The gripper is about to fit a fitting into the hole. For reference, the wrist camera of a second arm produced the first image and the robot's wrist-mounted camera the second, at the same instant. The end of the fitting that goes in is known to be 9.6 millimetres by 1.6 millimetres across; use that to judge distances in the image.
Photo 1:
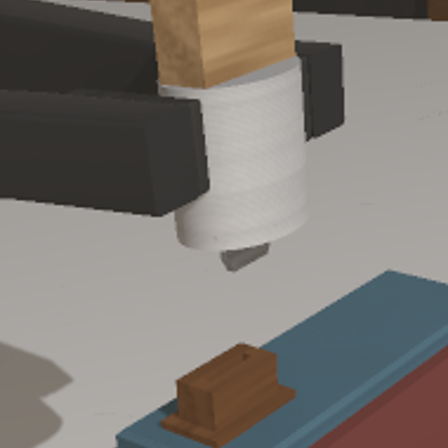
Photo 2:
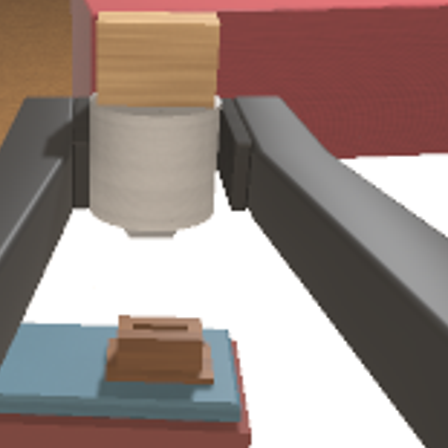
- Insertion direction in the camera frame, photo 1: [0.03, 0.83, 0.56]
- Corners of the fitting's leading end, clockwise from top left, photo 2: [128, 234], [171, 235], [172, 238], [128, 237]
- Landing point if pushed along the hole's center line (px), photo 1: [253, 367]
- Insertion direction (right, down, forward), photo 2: [0.00, 0.93, 0.36]
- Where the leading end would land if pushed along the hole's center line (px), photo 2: [148, 316]
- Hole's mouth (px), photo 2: [160, 327]
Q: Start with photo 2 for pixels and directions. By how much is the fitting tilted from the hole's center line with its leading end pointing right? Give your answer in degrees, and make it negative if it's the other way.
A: -0.7
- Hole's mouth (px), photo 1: [227, 366]
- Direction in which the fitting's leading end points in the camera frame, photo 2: [0.00, 0.92, 0.40]
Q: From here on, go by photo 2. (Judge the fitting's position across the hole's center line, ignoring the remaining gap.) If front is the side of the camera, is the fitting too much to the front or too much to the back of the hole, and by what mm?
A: Too much to the back, 3.4 mm.
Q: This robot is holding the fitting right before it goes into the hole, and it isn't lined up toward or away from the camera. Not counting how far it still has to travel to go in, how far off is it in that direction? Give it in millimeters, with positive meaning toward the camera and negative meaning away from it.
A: -3.4 mm
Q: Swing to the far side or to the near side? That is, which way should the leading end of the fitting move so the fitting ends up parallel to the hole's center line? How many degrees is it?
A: Near side, 2.1 degrees
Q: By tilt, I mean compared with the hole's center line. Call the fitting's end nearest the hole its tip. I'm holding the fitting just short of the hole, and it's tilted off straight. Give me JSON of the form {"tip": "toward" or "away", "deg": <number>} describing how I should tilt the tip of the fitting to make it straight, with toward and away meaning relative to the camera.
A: {"tip": "toward", "deg": 2.1}
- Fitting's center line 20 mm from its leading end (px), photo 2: [154, 131]
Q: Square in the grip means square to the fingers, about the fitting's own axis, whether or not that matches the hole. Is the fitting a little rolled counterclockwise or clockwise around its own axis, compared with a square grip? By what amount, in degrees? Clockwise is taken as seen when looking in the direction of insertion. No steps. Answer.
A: Clockwise, 2.4 degrees
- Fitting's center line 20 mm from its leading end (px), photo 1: [234, 115]
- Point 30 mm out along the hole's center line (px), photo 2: [164, 173]
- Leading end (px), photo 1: [247, 262]
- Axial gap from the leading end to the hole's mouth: 16.4 mm
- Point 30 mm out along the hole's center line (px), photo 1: [212, 165]
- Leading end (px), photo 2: [150, 236]
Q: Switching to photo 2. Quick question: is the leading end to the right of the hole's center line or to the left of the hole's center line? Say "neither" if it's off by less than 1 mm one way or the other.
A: Left
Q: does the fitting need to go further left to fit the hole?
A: no
